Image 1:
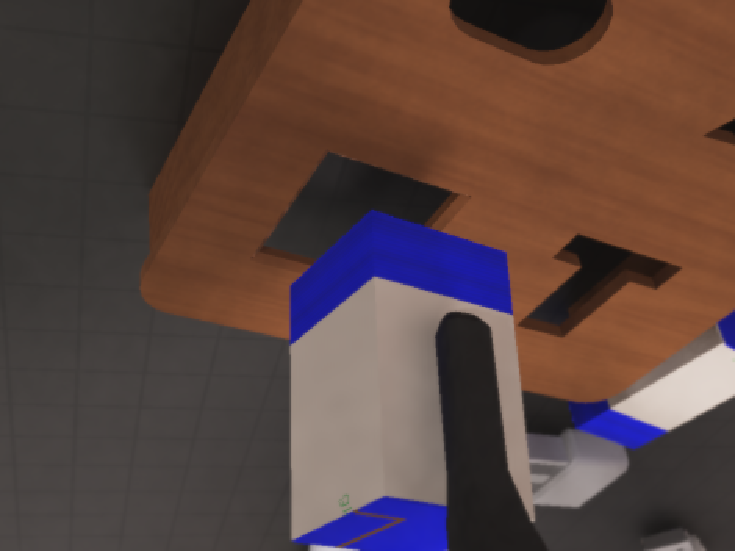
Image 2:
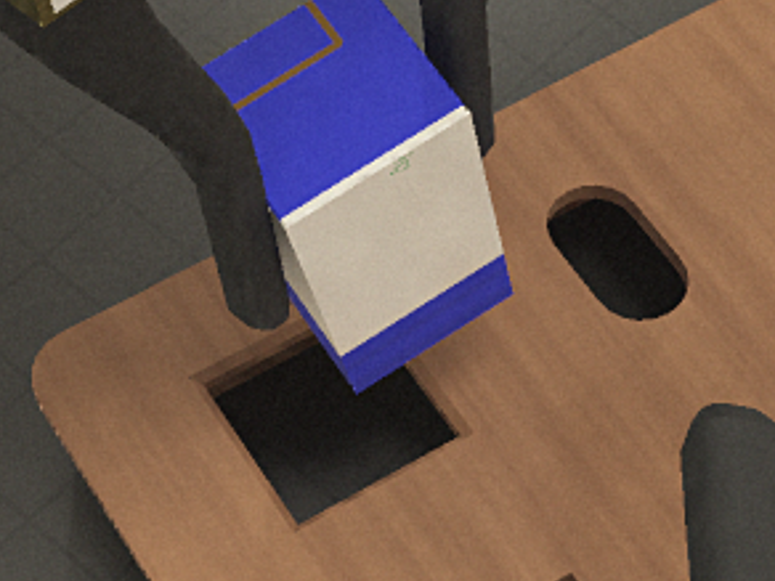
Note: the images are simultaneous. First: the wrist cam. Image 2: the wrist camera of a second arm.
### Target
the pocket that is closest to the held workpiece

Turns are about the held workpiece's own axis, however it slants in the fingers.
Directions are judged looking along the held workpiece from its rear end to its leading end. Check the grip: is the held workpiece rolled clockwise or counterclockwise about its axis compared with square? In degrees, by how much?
14° clockwise
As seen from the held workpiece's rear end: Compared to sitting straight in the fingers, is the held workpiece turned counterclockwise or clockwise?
Clockwise
